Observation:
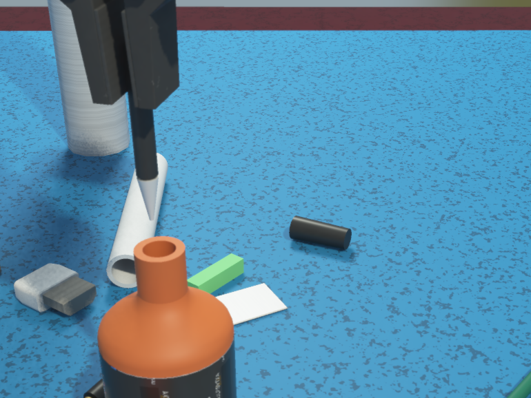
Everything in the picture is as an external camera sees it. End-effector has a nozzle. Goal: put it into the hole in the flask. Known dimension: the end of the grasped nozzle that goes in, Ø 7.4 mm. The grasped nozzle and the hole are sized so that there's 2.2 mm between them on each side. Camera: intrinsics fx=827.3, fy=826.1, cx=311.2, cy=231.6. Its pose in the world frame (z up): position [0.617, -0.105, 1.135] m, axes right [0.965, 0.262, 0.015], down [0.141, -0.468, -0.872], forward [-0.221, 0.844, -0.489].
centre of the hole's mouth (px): x=159, y=248
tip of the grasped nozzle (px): x=151, y=219
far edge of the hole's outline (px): x=158, y=240
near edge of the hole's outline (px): x=160, y=257
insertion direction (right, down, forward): [-0.02, 0.87, 0.49]
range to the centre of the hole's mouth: 29.5 cm
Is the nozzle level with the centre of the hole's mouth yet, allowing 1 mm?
no
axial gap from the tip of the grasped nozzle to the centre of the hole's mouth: 11 mm
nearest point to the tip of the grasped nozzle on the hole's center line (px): x=156, y=221
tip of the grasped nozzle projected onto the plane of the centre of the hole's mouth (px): x=154, y=247
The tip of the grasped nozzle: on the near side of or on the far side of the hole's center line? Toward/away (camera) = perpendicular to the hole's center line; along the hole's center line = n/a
far side
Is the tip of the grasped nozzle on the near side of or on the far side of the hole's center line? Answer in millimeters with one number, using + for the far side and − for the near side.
1
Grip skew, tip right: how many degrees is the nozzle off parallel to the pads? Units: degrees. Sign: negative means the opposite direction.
-1
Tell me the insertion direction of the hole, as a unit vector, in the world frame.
[0.00, 0.00, -1.00]
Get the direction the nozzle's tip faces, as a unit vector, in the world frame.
[0.01, 0.00, -1.00]
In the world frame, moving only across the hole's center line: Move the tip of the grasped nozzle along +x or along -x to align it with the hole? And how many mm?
2 mm +x
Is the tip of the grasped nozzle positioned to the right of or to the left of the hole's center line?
left
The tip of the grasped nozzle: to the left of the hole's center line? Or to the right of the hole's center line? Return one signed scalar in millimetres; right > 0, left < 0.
-2
